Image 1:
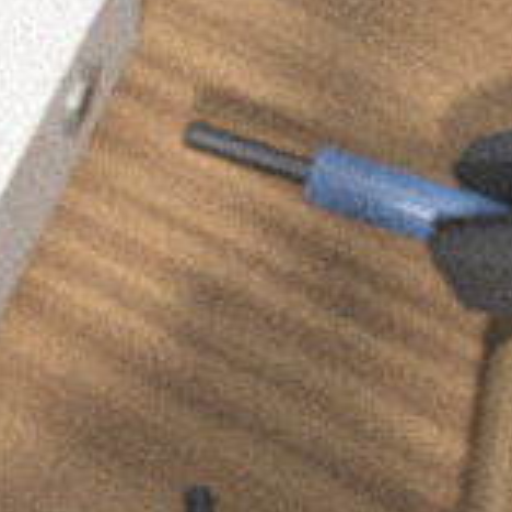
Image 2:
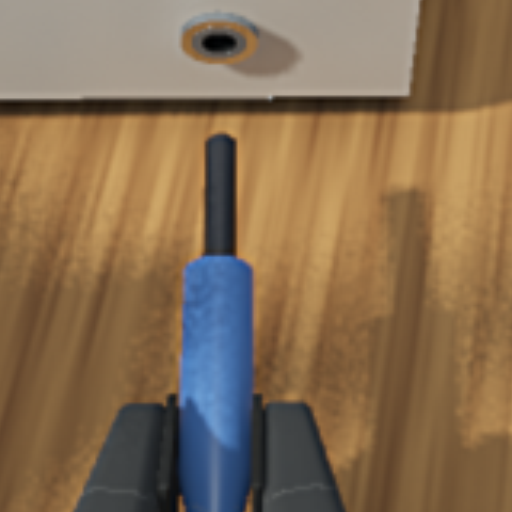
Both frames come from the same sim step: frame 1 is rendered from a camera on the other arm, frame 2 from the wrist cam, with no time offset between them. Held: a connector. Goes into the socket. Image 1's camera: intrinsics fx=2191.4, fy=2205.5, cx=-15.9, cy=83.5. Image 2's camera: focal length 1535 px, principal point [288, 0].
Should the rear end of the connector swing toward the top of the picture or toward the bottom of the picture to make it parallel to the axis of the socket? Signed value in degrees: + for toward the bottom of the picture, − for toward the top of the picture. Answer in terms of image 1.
0
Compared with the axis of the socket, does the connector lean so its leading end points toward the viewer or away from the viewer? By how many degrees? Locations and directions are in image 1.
0 deg
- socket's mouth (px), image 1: [85, 103]
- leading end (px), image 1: [186, 132]
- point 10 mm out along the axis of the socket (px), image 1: [154, 125]
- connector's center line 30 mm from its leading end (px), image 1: [401, 203]
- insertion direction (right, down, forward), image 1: [-0.92, -0.30, 0.25]
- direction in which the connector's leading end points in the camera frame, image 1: [-0.92, -0.30, 0.25]
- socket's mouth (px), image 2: [219, 43]
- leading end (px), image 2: [221, 138]
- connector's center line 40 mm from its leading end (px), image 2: [215, 457]
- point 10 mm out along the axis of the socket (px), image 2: [217, 108]
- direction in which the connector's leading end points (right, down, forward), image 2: [-0.01, -0.81, 0.59]
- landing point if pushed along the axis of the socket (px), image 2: [223, 42]
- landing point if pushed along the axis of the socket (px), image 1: [87, 100]
